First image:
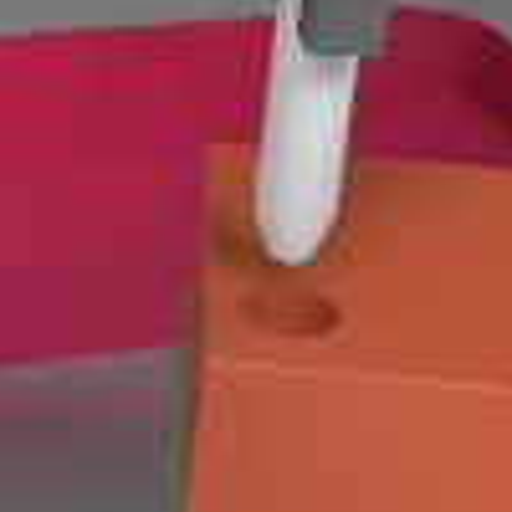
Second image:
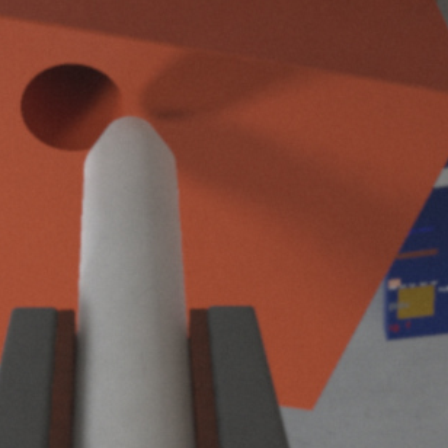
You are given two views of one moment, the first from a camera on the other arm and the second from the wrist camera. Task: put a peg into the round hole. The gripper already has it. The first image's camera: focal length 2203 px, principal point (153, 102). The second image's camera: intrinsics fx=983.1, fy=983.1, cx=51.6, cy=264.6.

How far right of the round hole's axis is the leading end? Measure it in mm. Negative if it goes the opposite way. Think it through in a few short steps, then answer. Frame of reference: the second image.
Leading end at (129, 137), round hole at (72, 108)
Gap along the axis ≈ 5.8 mm
Pushed straight in, it lands at (129, 114)
Its miss has a component of 57.6 px right
Scale that way ≈ 6.79 px/mm
Offset = 57.6 / 6.79 = 8.5 mm
Answer: +8.5
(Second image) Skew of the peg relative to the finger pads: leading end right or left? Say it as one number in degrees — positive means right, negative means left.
0
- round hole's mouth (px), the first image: (290, 311)
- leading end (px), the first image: (289, 251)
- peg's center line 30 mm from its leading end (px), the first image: (312, 75)
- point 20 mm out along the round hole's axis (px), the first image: (305, 195)
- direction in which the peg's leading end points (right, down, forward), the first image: [-0.09, 0.90, 0.42]
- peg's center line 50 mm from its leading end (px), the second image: (133, 412)
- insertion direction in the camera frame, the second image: [0.05, -0.68, 0.73]
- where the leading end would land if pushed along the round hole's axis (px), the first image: (285, 283)
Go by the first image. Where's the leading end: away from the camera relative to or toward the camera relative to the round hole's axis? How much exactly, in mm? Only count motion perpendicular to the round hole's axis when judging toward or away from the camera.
away, 8.4 mm
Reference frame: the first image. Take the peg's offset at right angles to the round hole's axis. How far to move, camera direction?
8.4 mm toward the camera.
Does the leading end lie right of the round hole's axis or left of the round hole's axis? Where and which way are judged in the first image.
left
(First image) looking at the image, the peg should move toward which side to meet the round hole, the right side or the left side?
the right side
